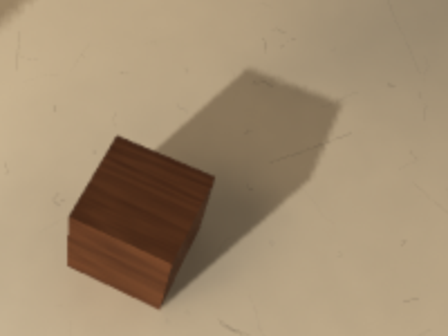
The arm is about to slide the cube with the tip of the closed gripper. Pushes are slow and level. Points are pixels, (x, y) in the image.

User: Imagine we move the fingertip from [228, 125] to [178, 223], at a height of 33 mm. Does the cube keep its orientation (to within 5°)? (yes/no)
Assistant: no
